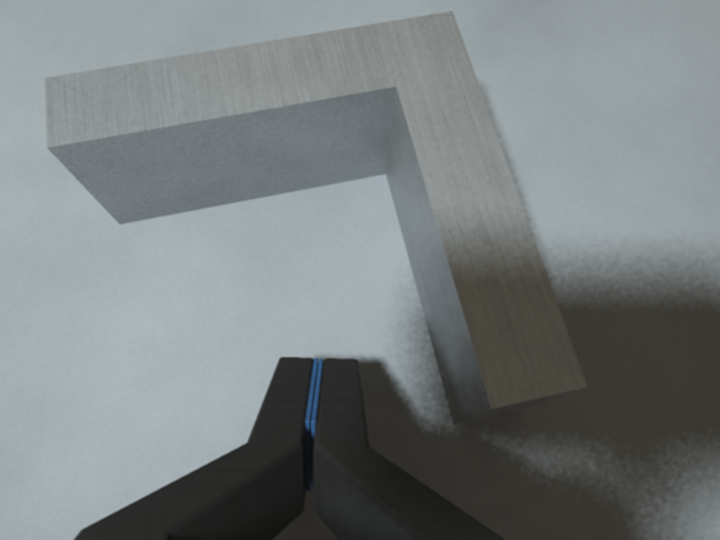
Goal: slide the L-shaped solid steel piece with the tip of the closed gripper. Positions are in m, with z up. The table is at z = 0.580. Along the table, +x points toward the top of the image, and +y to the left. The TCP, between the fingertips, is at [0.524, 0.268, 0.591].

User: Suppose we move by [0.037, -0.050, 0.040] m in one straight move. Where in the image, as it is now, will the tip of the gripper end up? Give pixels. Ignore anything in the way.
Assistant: [621, 123]

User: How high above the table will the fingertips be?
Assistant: 0.051 m

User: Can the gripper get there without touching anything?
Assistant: No.

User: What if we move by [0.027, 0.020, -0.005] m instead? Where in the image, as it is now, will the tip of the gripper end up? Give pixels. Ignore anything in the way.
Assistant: [236, 276]

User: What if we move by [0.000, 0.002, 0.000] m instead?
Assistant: [308, 390]

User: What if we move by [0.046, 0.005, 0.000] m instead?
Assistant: [304, 193]
